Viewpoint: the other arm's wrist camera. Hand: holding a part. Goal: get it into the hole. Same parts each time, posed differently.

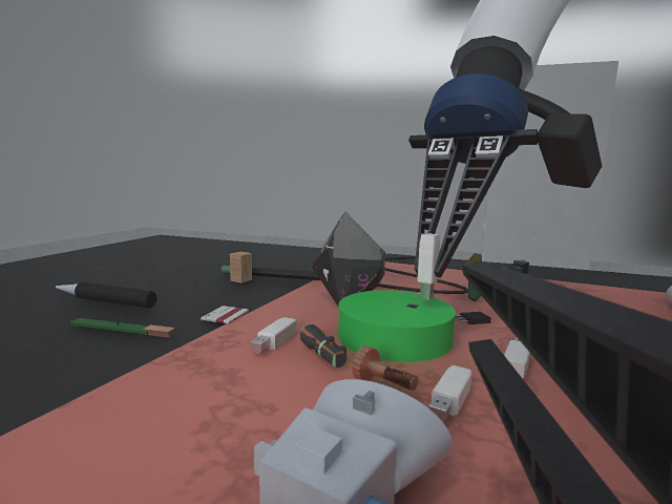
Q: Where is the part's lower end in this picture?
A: (426, 298)
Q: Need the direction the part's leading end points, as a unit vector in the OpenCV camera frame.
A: [-0.02, 0.99, 0.16]
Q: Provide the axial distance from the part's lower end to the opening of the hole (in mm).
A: 6.0 mm

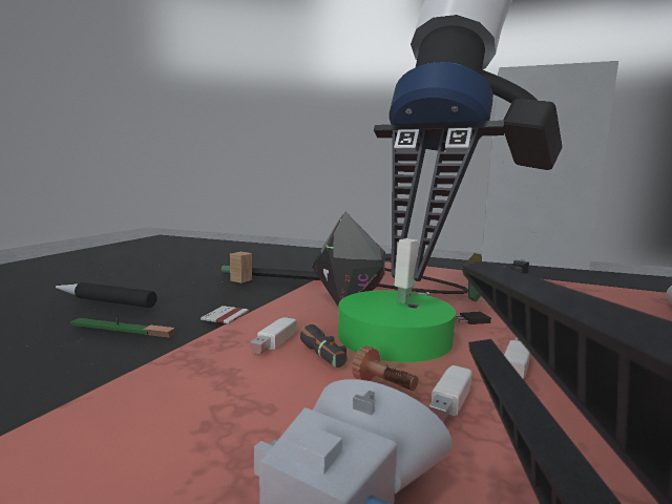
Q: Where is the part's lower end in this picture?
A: (403, 302)
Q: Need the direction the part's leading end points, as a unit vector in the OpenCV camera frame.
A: [-0.05, 0.98, 0.20]
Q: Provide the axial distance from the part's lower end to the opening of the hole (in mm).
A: 1.5 mm

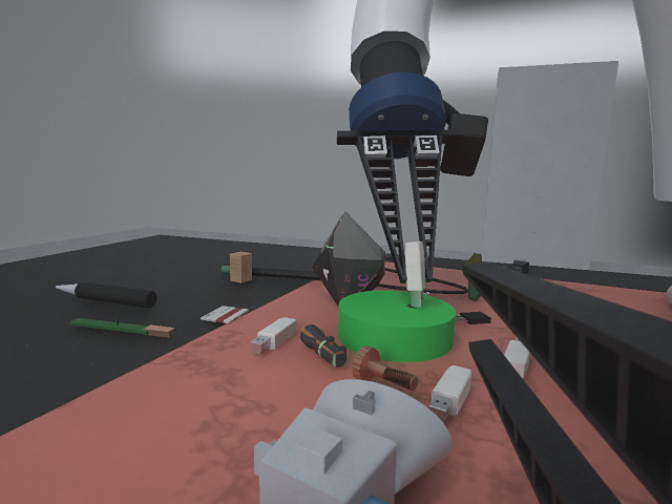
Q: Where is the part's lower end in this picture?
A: (417, 306)
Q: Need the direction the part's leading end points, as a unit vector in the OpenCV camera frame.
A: [0.07, 0.99, 0.08]
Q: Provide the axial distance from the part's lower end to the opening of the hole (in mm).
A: 0.7 mm

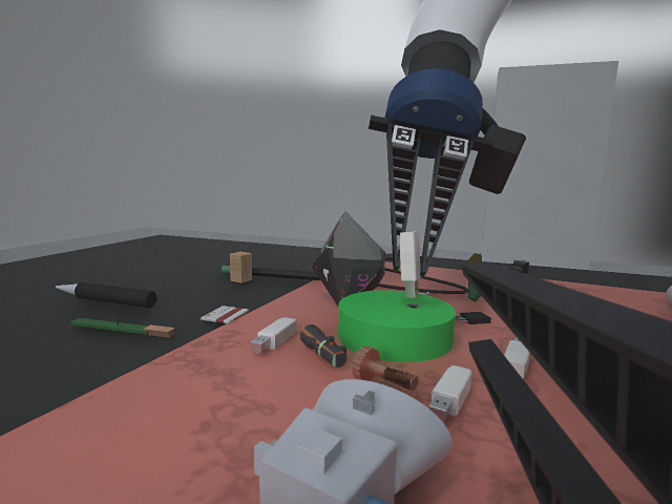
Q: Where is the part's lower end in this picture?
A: (411, 296)
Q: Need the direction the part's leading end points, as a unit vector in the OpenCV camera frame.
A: [0.06, 0.99, 0.08]
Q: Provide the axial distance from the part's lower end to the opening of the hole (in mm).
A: 7.7 mm

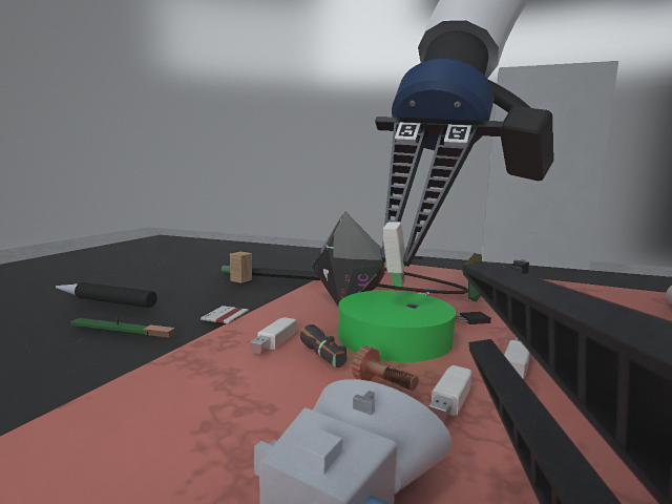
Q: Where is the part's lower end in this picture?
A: (398, 283)
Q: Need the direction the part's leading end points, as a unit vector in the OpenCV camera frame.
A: [0.17, 0.89, 0.43]
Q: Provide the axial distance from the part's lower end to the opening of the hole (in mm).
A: 14.8 mm
